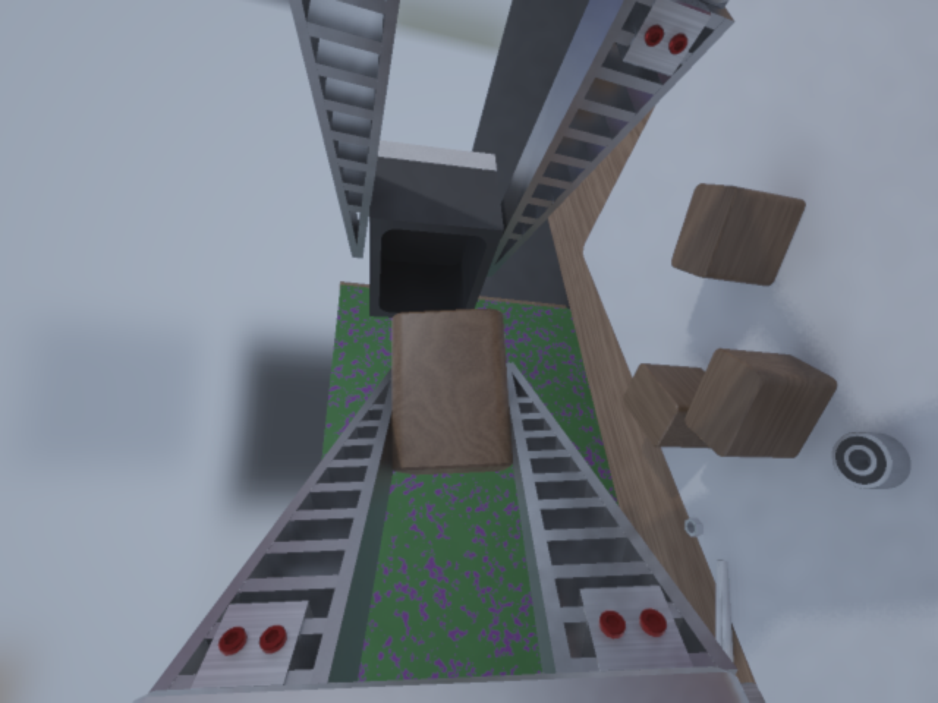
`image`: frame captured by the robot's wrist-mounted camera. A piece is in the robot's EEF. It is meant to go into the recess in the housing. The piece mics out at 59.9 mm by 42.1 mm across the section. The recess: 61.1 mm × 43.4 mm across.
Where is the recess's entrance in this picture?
[428, 278]
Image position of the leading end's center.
[451, 335]
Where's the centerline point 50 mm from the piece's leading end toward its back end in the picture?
[455, 453]
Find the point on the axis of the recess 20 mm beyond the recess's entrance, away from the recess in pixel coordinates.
[429, 316]
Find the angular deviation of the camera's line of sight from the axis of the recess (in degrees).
53 degrees
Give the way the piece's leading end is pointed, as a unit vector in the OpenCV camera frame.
[-0.04, -0.96, 0.27]
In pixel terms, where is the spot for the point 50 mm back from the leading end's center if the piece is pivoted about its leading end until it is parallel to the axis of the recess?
[456, 449]
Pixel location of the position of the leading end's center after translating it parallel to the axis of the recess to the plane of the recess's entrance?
[448, 279]
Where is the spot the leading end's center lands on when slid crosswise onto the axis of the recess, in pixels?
[429, 335]
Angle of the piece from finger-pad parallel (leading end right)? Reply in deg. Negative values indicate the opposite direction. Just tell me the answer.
0
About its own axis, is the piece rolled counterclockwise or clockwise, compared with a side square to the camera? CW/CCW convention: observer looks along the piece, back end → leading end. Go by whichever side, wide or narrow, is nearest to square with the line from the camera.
Counterclockwise
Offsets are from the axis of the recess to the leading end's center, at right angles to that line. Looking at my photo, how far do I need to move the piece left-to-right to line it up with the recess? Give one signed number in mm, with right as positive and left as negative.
-9.2 mm
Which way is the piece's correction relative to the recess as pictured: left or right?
Left
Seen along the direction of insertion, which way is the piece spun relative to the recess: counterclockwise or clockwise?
It's spun counterclockwise.
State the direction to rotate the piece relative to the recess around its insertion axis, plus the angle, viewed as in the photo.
clockwise, 13°
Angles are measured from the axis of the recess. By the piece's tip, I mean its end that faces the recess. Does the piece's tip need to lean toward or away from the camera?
It needs to lean away from the camera.
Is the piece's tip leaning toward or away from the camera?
It's leaning toward the camera.
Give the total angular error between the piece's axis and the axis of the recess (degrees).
11 degrees
